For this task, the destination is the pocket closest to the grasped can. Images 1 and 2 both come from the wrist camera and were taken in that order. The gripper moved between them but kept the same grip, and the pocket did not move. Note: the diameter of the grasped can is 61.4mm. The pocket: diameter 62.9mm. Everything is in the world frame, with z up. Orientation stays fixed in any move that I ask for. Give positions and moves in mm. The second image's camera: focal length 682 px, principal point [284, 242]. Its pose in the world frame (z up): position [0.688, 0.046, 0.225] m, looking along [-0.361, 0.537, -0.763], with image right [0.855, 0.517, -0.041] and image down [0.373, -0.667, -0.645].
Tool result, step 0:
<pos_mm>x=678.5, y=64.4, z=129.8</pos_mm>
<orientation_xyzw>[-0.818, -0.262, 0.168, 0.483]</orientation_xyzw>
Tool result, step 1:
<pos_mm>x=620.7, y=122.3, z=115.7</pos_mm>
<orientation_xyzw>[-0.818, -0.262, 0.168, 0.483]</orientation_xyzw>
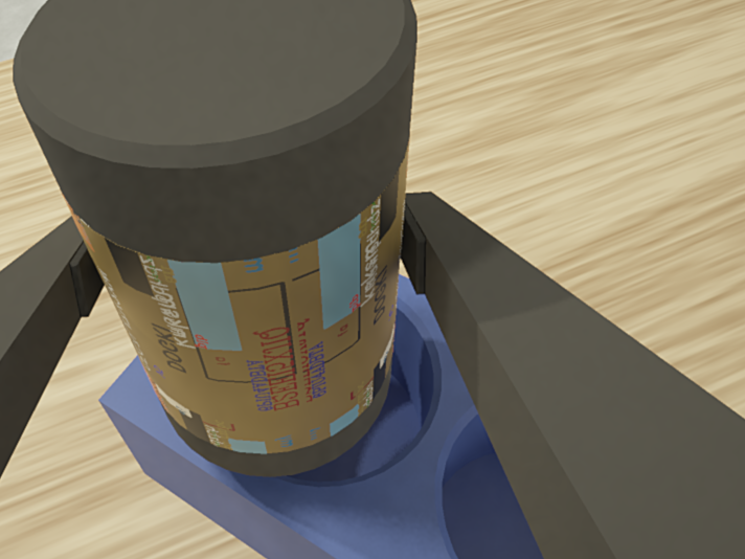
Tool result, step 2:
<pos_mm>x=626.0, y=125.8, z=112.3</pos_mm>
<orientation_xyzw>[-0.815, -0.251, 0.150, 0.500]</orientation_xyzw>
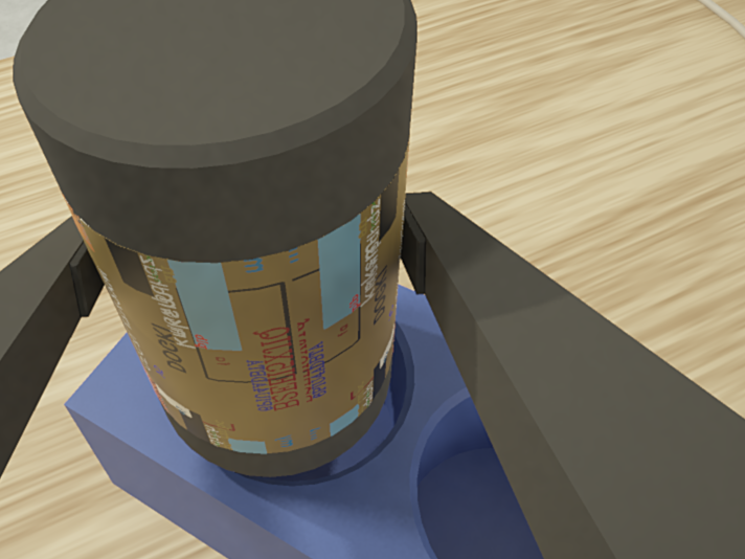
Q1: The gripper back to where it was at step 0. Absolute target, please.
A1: x=678.5, y=64.4, z=129.8
